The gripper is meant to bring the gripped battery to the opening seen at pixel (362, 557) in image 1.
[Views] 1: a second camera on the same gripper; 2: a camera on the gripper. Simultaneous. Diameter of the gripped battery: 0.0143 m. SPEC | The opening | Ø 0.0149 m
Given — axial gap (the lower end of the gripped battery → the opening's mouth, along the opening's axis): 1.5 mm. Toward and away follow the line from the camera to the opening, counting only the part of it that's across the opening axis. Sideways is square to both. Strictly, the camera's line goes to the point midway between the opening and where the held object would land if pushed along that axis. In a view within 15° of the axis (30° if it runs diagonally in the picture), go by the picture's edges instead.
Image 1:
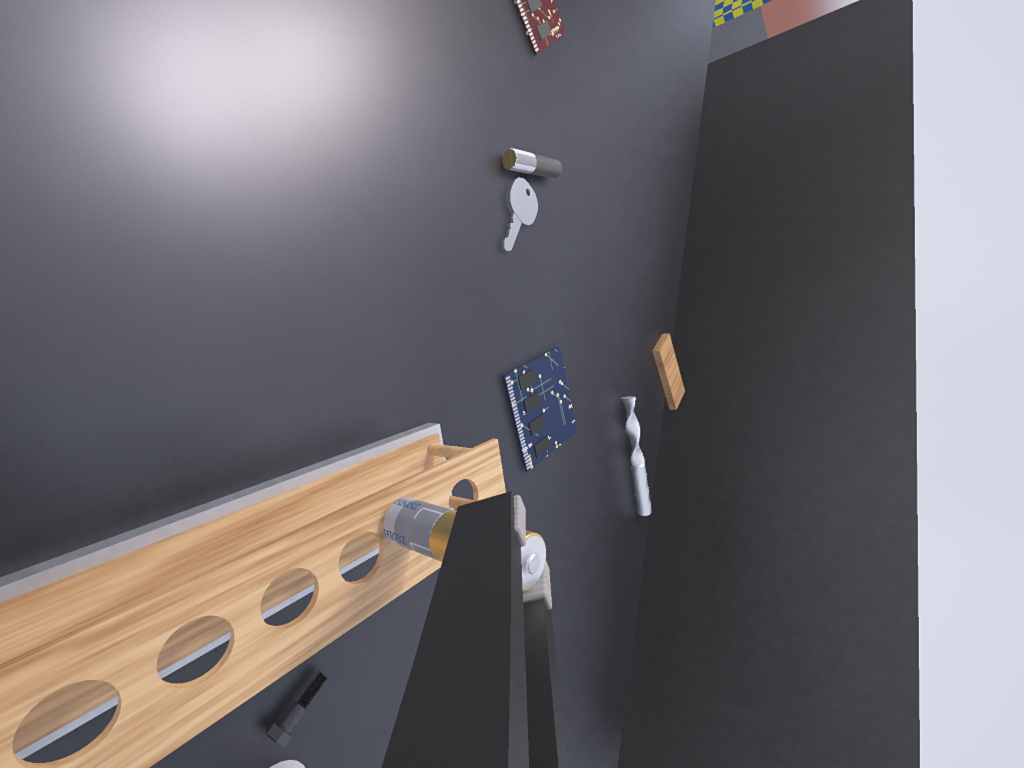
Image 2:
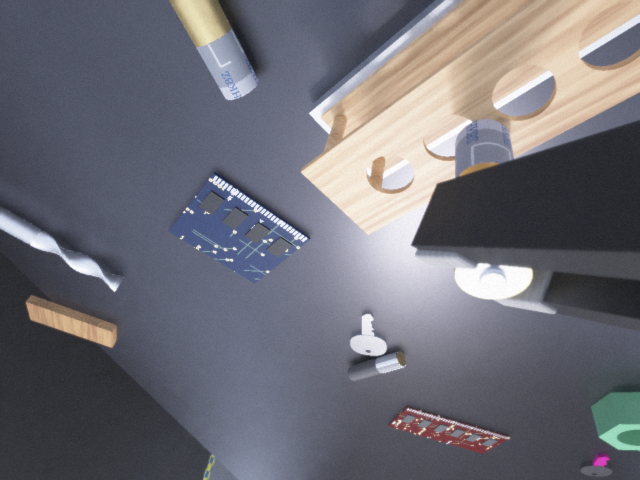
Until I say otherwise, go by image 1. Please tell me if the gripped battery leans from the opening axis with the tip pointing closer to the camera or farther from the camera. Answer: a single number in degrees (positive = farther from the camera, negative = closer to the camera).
-2

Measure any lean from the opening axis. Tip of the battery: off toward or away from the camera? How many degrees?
Toward, 2°

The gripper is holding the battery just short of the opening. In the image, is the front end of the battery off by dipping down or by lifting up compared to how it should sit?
up

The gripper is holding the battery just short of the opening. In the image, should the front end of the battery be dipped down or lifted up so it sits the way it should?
down

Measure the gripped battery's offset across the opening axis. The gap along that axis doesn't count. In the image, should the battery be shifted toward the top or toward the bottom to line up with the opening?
Toward the bottom

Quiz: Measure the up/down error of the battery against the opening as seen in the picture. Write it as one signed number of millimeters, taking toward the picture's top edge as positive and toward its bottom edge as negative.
+13 mm

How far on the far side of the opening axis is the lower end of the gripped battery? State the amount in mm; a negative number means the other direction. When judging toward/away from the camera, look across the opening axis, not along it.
7

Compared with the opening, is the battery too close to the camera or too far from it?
Too far

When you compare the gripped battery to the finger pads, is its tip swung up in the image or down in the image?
up
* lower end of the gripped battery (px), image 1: (402, 520)
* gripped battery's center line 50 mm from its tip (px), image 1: (530, 562)
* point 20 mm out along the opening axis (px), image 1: (405, 574)
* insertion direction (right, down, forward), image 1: [-0.78, 0.00, 0.62]
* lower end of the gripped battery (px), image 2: (482, 142)
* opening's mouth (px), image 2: (523, 94)
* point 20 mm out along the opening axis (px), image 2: (536, 137)
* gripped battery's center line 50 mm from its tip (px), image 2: (492, 276)
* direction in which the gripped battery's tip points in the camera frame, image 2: [0.22, -0.68, 0.70]
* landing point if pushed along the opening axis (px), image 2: (481, 139)
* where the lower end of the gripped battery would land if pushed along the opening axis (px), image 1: (399, 519)

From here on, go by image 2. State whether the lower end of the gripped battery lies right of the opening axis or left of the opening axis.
left

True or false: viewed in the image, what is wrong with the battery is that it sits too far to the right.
False
